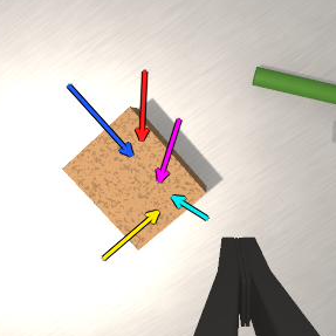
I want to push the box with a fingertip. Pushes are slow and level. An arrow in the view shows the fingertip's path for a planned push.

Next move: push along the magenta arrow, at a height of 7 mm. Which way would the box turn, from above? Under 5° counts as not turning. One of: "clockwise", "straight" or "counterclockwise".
clockwise
